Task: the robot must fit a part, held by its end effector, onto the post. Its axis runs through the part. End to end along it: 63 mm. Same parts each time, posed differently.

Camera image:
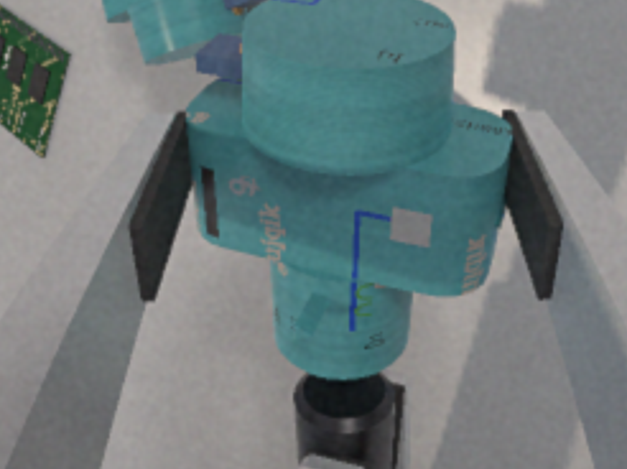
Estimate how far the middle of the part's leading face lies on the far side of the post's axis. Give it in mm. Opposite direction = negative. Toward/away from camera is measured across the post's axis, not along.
5.2
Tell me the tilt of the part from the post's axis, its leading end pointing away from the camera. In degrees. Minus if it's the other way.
2

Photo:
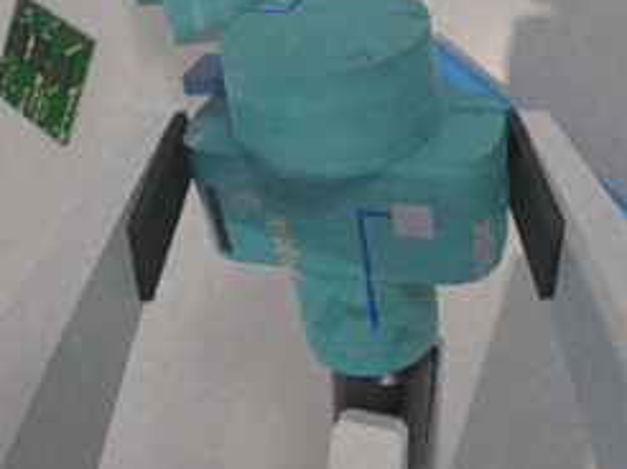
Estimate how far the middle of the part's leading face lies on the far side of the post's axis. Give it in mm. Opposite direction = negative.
-0.5
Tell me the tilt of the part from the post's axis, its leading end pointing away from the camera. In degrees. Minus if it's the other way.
6
